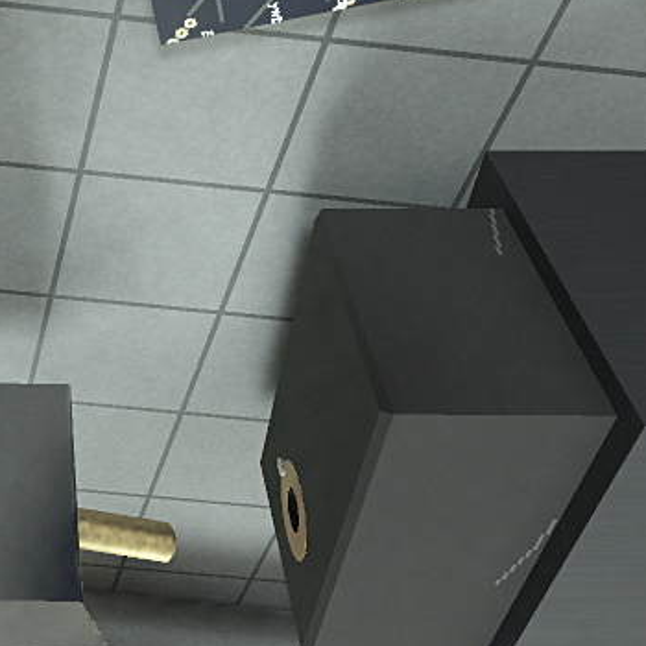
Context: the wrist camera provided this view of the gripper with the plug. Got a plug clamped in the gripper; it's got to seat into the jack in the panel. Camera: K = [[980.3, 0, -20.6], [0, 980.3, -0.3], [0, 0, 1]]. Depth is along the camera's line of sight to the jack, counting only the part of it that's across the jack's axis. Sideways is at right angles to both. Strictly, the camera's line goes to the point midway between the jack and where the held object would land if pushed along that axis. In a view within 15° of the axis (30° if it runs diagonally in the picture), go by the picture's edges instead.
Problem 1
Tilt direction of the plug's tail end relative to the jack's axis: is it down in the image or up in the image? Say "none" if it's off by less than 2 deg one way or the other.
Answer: up
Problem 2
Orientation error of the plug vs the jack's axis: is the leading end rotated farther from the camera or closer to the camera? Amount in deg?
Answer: farther, 14 deg
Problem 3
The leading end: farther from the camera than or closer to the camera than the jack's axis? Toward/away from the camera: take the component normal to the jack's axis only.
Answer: closer
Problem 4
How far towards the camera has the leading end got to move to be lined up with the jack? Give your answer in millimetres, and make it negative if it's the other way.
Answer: -1.5
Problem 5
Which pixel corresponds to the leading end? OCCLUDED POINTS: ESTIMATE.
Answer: (171, 542)
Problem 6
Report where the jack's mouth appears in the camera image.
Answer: (293, 509)
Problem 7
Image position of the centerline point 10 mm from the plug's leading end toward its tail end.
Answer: (86, 528)
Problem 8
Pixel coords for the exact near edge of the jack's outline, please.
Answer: (298, 509)
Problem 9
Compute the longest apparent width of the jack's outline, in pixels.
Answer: 47 px
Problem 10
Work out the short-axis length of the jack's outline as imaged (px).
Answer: 10 px
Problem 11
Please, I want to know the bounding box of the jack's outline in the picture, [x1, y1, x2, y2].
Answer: [287, 486, 299, 533]
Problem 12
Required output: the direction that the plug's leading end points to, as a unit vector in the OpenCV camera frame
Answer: [0.97, 0.21, 0.10]
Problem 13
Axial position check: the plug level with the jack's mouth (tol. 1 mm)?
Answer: no
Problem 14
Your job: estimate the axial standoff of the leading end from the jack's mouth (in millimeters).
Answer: 14.4 mm
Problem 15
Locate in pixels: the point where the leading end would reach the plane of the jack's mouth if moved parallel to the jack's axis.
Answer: (300, 544)
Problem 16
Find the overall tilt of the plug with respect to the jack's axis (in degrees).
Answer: 15 deg
